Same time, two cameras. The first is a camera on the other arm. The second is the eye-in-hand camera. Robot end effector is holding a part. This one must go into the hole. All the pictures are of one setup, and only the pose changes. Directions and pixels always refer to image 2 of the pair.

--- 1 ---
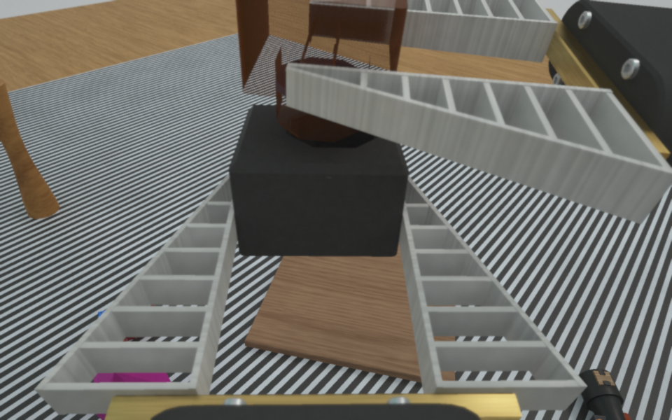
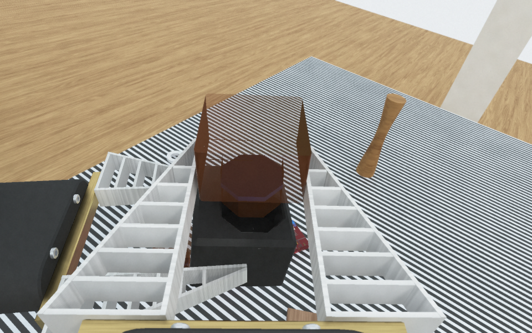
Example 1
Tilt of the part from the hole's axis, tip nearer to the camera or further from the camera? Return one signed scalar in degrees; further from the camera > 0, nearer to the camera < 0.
4

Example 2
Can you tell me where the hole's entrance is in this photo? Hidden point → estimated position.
(252, 206)

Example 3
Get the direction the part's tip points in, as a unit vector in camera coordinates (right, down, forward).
[-0.05, 0.74, 0.67]

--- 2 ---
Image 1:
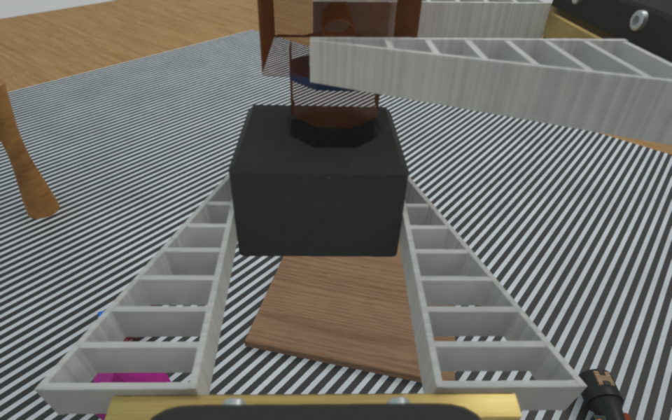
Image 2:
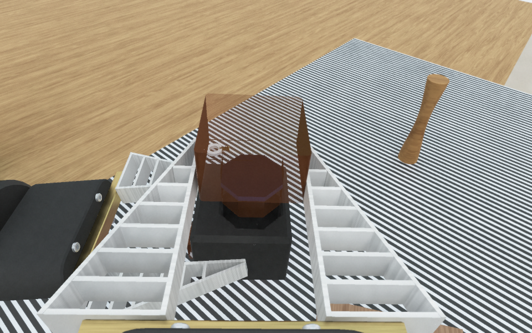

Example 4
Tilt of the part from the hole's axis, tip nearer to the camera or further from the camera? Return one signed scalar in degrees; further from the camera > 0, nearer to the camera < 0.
0

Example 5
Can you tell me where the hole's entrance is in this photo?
(251, 203)

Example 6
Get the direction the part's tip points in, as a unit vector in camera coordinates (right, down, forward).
[-0.05, 0.74, 0.67]
